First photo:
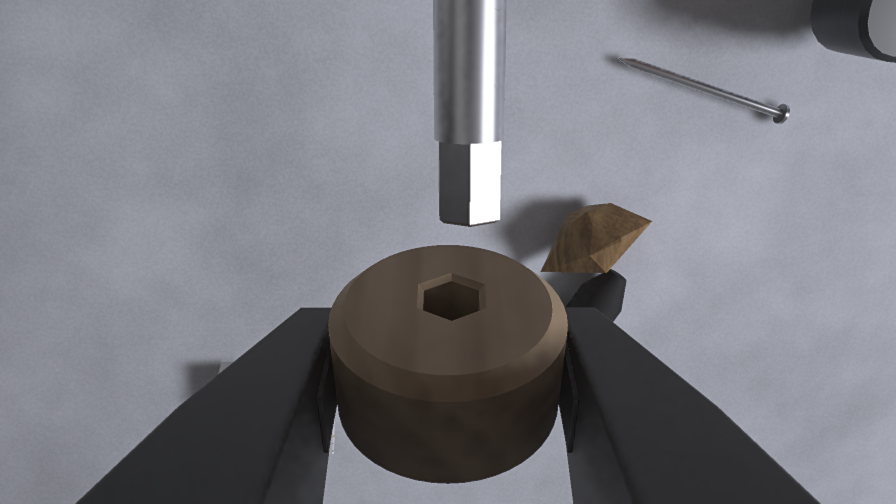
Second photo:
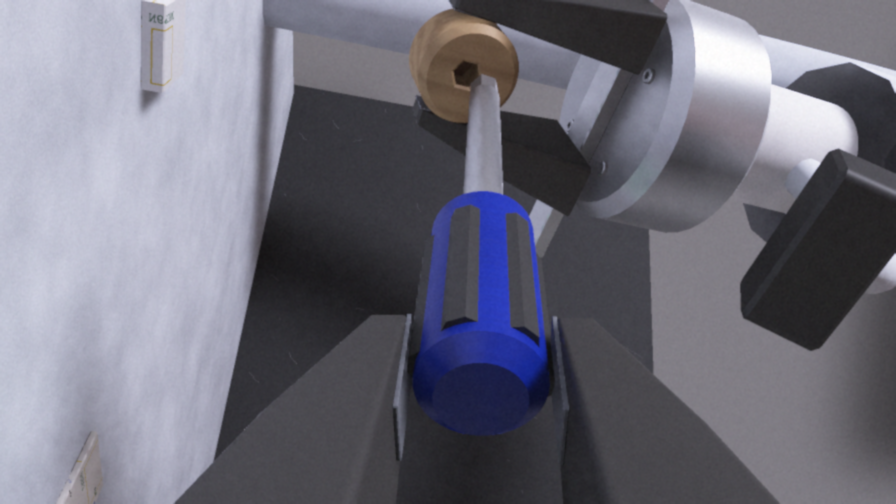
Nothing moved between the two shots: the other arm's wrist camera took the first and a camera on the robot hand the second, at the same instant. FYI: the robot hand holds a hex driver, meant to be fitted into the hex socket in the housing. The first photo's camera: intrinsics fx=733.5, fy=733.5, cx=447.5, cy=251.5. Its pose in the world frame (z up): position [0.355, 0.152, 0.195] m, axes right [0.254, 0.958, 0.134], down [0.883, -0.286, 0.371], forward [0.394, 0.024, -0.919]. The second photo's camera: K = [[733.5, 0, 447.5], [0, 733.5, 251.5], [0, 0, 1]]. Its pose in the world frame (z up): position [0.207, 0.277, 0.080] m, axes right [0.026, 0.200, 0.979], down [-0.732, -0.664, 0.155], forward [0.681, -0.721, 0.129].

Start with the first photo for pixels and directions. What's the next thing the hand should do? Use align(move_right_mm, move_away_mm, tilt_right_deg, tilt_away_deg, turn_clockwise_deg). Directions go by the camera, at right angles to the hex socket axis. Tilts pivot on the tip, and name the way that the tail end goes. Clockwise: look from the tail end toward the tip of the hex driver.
align(-2.1, 1.2, 0, -17, 2)
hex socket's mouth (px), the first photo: (451, 295)
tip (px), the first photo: (468, 219)
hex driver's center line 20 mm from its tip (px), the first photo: (469, 52)
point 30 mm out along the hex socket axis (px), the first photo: (452, 84)
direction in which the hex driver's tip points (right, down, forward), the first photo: [0.00, 0.95, 0.30]
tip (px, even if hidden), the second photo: (484, 87)
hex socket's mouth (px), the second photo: (467, 75)
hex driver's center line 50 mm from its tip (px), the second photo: (483, 157)
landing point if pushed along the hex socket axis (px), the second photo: (473, 70)
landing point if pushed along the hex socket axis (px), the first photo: (466, 301)
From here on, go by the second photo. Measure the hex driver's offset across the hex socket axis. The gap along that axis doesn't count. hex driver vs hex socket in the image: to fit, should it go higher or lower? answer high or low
low
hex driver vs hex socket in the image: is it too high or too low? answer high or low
high
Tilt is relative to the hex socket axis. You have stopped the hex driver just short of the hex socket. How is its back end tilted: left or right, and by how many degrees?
Left, 16°
